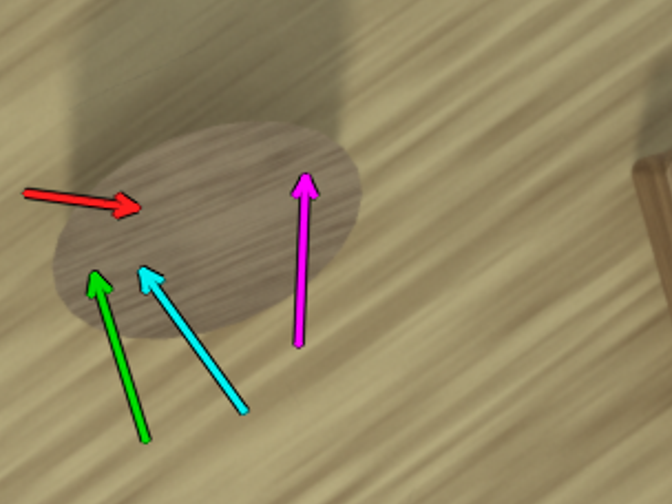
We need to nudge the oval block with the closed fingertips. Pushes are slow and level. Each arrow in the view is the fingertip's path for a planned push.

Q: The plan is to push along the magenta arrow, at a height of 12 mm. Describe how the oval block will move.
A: It slides, and turns counterclockwise by about 35° (seen from above).
